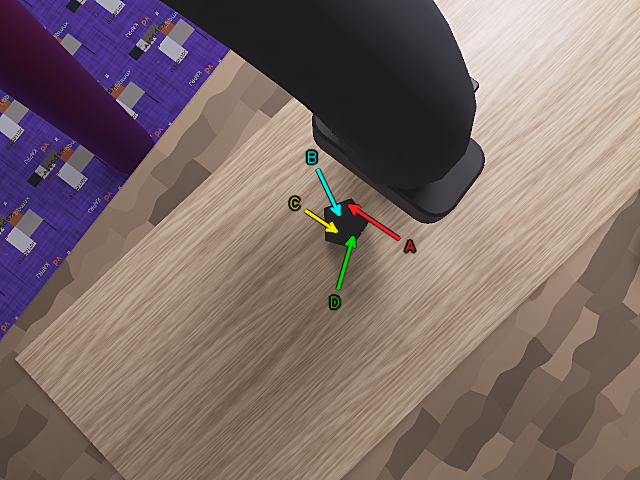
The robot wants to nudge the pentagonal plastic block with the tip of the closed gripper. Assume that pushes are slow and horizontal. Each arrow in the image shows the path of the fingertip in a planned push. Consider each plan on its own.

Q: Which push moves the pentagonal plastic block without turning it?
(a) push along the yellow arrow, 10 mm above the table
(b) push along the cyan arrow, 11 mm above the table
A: (b)
